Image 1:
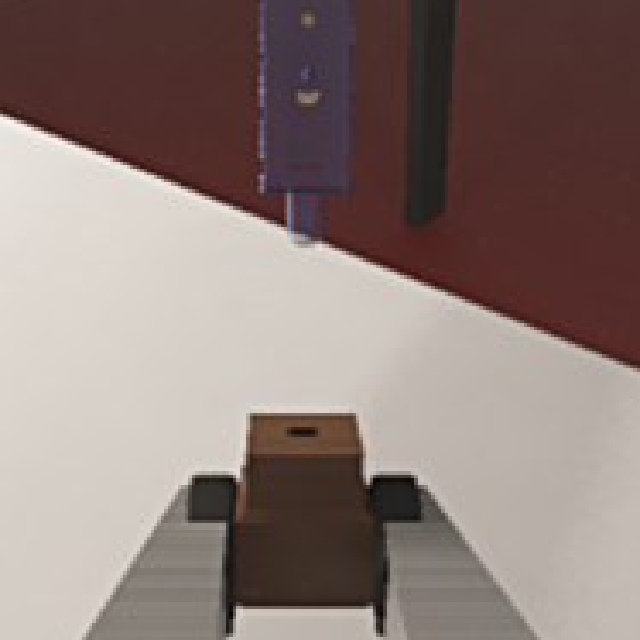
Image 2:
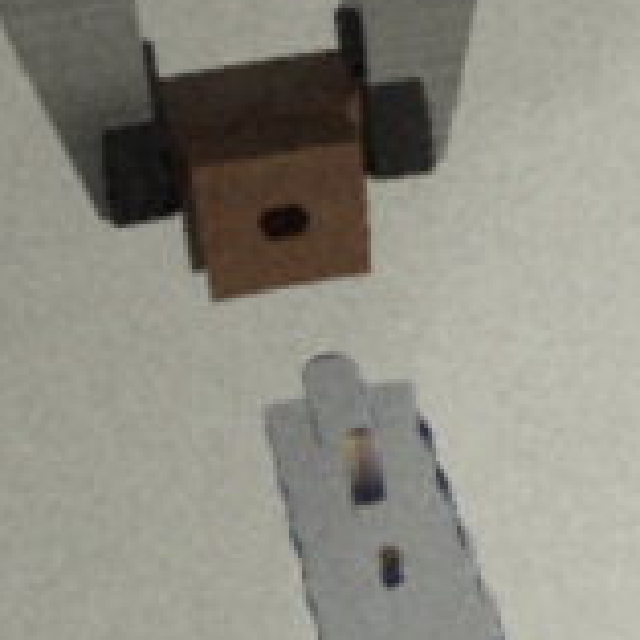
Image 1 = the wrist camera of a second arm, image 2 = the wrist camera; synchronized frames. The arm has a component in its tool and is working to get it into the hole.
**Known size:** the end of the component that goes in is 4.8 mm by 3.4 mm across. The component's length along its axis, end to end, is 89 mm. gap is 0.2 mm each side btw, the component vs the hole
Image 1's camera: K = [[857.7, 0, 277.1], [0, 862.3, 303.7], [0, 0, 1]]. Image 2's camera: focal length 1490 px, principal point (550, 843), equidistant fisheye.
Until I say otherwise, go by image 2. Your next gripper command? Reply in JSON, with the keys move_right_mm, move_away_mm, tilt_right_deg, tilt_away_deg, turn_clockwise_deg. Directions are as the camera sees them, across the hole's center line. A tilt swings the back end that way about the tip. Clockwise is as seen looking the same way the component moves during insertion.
{"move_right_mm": 0.0, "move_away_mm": 0.0, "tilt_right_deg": 0, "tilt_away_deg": 0, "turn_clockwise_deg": 0}

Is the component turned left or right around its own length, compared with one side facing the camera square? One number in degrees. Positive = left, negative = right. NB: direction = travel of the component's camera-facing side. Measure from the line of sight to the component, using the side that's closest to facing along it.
-8
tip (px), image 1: (305, 244)
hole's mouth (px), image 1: (303, 431)
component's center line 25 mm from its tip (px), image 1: (306, 52)
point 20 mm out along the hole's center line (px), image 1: (304, 297)
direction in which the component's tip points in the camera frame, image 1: [0.00, 0.97, 0.25]
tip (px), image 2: (326, 364)
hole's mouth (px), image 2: (283, 222)
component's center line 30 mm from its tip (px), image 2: (396, 593)
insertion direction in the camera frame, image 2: [-0.27, -0.75, 0.60]
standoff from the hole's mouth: 27.5 mm
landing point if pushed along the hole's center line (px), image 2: (283, 222)
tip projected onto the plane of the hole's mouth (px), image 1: (303, 431)

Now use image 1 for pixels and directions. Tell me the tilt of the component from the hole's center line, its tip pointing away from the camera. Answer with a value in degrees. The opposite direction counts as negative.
0
